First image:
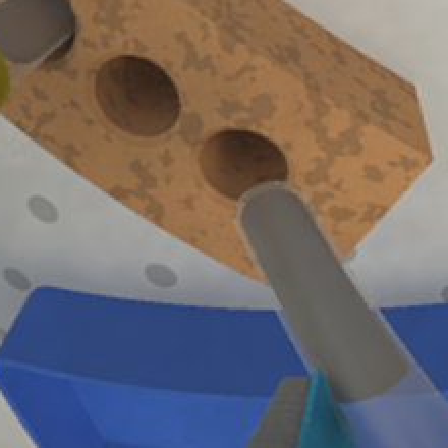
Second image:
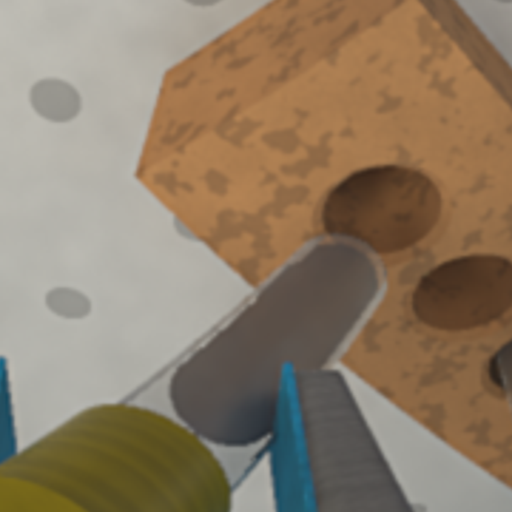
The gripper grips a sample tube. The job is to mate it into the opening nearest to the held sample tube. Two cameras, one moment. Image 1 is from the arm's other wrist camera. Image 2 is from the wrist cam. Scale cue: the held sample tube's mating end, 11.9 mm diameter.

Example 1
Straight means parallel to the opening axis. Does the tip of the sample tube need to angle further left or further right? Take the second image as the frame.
Further left

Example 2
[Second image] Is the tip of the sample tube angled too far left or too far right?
Too far right

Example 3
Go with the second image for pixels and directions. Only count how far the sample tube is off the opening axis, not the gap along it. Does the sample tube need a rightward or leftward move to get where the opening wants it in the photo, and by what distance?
Rightward, 6 mm

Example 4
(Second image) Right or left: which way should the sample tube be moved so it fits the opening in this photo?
right

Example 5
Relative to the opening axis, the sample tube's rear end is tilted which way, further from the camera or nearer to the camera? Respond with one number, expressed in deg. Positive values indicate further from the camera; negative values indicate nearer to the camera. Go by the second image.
-21

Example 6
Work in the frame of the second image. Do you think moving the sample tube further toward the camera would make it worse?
Yes
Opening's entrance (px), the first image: [242, 171]
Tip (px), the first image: [268, 206]
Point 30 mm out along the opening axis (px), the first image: [212, 288]
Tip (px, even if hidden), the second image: [339, 275]
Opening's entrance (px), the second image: [382, 217]
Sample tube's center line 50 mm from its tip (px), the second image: [125, 492]
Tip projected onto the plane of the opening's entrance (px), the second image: [336, 218]
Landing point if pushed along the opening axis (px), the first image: [275, 165]

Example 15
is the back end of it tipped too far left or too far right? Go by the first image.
right

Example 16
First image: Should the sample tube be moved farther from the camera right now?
Yes

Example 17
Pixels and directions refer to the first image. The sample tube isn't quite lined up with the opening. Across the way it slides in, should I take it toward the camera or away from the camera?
away
